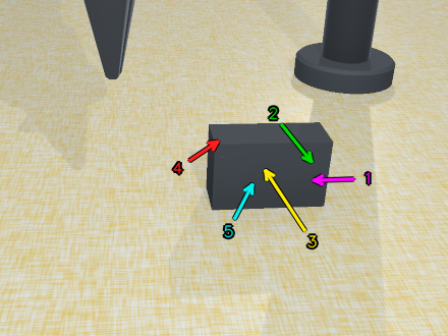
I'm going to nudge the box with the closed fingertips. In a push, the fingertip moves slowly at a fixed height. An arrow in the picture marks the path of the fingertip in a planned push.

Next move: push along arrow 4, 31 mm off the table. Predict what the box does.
It slides, and turns clockwise by about 20° (seen from above).
